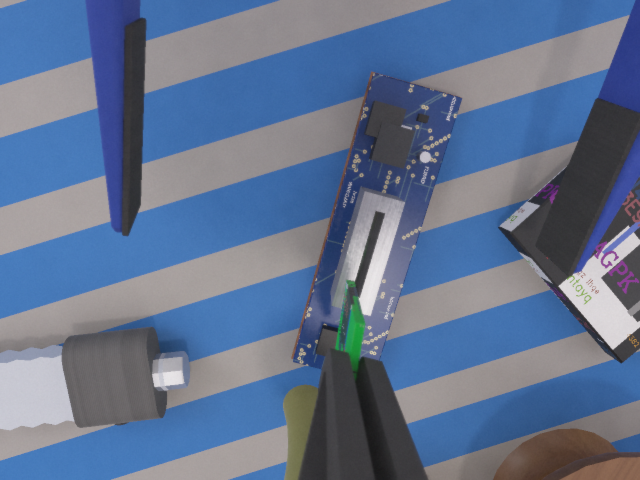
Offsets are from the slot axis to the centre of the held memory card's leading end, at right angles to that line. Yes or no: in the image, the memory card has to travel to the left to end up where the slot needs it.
No

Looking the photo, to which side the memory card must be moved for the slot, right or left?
Right

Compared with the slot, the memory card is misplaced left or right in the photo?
Left

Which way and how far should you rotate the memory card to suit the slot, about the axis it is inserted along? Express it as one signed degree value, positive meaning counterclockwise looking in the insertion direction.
-7°

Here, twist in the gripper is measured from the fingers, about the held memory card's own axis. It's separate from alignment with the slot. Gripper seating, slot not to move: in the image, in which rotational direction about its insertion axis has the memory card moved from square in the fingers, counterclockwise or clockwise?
Counterclockwise

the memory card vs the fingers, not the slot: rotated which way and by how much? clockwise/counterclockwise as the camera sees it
counterclockwise, 7°

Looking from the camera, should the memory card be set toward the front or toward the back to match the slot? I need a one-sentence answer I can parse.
It should be set toward the front.

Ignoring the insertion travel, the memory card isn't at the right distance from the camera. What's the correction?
Bring it closer to the camera.
